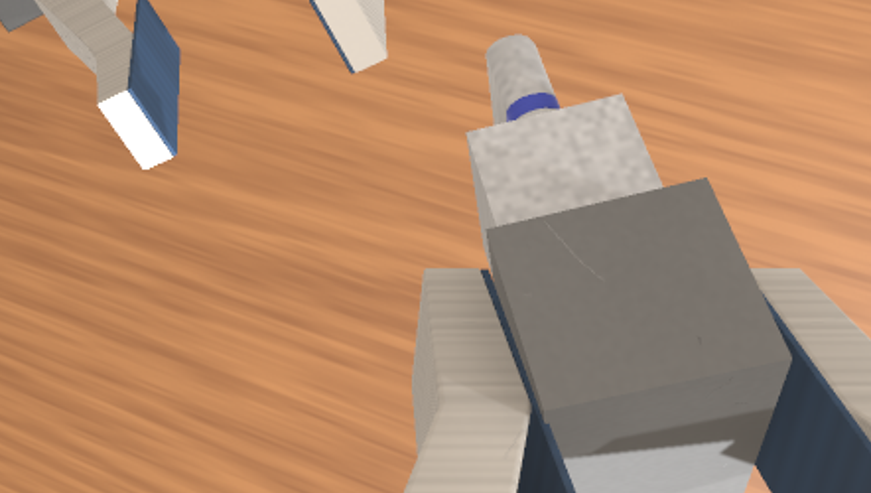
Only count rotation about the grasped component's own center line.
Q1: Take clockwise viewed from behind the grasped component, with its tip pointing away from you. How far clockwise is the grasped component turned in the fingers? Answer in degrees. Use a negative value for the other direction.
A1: -16

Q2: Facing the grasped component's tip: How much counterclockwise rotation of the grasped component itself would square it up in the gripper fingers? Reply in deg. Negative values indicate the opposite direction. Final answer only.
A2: 16

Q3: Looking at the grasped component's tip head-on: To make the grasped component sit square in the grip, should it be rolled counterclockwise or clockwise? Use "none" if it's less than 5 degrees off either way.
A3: counterclockwise
